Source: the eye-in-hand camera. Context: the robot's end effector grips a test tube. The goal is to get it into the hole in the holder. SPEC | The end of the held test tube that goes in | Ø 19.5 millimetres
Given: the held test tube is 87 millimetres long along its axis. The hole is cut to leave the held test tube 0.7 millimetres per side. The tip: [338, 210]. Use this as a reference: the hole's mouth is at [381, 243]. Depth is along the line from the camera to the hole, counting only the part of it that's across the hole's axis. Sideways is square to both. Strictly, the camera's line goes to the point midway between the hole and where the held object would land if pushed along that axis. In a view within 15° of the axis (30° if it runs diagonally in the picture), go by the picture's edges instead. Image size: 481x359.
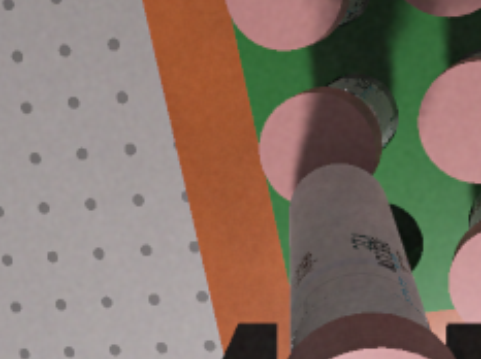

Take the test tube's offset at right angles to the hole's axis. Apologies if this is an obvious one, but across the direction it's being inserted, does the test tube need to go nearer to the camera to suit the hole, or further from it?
further
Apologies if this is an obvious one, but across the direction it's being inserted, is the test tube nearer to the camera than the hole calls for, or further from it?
nearer
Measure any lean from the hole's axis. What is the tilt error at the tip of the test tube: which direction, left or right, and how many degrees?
Left, 13°
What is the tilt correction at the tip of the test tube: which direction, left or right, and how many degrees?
Right, 13°
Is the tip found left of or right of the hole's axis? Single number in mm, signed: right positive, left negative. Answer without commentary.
-12
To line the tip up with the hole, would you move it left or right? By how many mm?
right, 12 mm
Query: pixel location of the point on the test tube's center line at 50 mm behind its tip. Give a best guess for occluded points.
[355, 311]
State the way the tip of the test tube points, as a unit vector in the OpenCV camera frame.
[0.00, -0.27, 0.96]
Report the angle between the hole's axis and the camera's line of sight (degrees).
17 degrees
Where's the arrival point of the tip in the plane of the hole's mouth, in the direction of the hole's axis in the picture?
[374, 162]
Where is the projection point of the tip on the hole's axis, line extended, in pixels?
[347, 308]
